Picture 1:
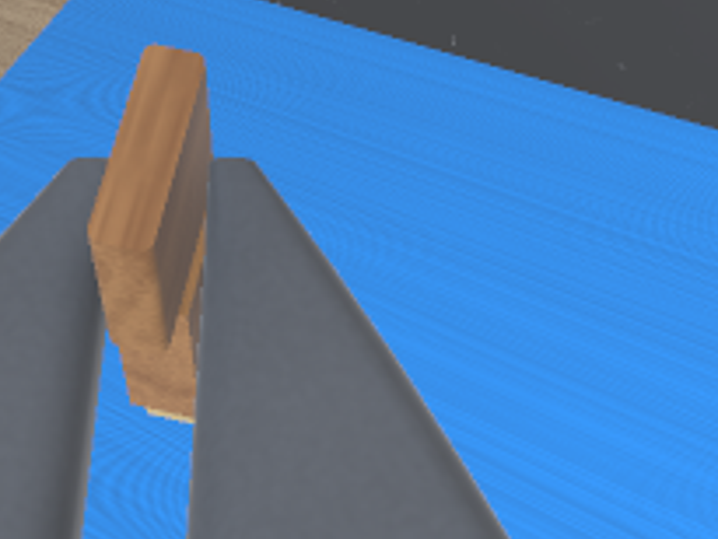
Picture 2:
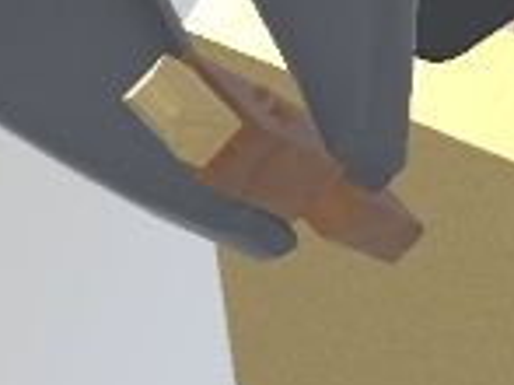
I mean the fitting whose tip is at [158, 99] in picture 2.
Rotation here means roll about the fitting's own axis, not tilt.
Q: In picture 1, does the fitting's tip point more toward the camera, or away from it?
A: away
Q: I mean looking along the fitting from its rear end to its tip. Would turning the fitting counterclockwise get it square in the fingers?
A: yes
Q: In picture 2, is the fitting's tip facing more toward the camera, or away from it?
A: toward
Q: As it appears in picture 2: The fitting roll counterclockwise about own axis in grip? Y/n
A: yes
